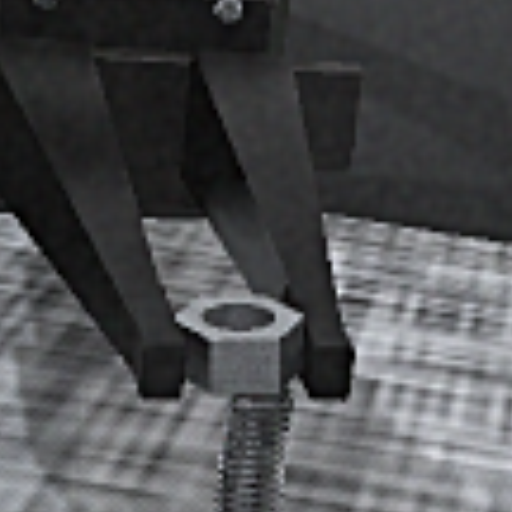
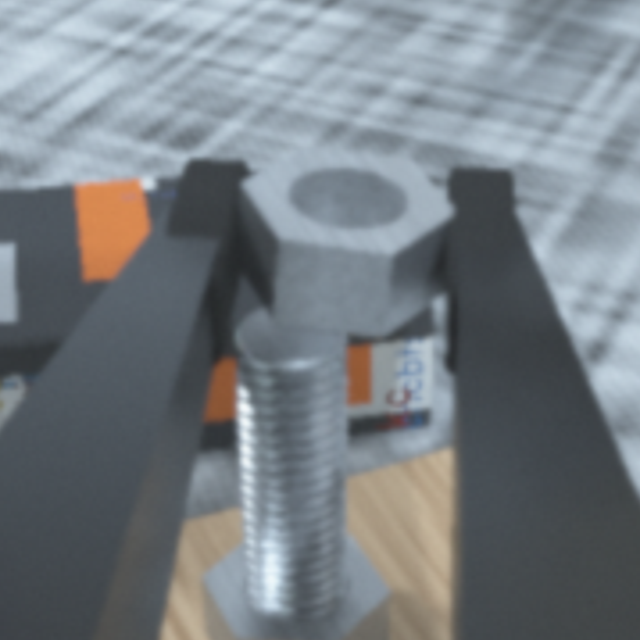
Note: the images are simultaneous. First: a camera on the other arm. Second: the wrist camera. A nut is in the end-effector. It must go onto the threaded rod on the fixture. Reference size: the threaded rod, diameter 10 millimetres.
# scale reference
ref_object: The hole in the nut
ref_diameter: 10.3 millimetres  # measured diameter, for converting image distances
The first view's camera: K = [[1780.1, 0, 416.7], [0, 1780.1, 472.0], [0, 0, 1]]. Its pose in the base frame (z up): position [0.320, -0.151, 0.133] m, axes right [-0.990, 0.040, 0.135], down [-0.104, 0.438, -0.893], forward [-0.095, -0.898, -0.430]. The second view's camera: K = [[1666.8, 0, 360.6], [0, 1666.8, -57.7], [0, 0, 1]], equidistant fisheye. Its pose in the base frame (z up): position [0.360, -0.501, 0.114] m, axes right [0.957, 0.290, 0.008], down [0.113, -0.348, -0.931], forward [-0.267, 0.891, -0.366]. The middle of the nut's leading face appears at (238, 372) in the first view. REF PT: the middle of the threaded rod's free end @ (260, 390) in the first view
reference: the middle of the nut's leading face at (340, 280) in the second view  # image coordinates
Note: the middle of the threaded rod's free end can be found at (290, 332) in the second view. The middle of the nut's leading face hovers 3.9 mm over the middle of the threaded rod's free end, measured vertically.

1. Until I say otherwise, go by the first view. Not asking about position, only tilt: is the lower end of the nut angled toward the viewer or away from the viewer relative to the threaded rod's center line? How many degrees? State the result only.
Away, 1 degree

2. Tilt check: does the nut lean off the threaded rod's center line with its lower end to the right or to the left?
Right

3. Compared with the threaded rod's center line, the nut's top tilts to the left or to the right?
Left

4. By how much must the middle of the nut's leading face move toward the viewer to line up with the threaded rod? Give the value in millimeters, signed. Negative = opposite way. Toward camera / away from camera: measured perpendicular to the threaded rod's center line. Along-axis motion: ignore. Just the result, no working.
-4

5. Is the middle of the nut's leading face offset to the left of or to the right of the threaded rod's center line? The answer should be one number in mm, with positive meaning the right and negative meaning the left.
-3
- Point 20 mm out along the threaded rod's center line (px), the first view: (274, 259)
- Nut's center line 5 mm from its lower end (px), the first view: (238, 340)
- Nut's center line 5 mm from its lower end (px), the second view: (344, 232)
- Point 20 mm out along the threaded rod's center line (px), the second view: (287, 130)
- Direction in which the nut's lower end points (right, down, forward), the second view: [-0.09, 0.93, 0.37]
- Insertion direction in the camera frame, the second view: [-0.01, 0.93, 0.37]
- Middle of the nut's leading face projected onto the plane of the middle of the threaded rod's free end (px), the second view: (340, 317)
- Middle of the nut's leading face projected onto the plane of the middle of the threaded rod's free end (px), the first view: (235, 397)

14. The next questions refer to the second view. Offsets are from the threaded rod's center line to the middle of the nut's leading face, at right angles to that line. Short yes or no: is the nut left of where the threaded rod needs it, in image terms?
No
